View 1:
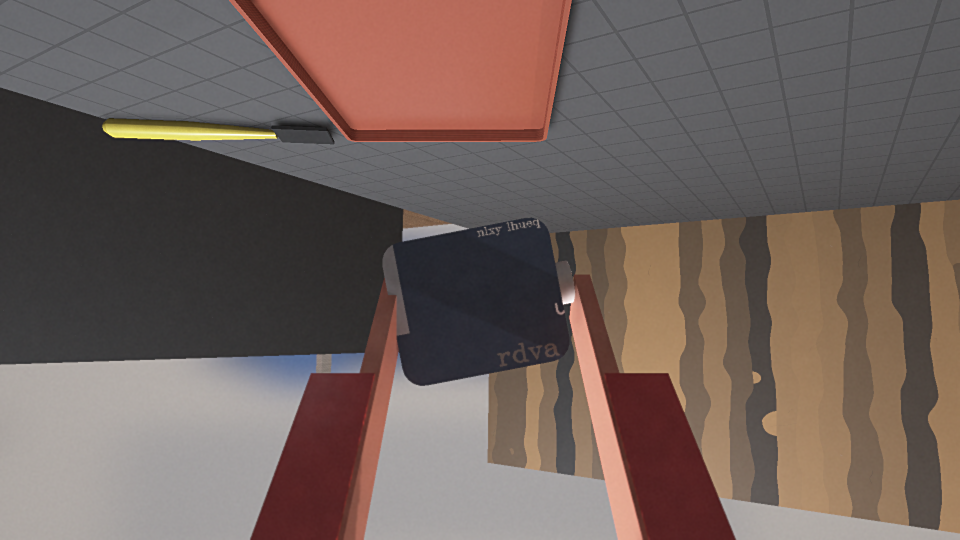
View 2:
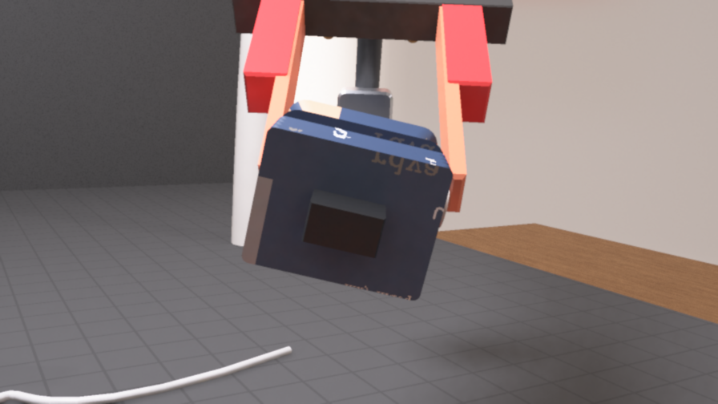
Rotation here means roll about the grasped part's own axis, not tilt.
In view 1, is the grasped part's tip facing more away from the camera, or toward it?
away

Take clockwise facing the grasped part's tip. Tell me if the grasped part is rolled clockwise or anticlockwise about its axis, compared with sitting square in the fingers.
clockwise
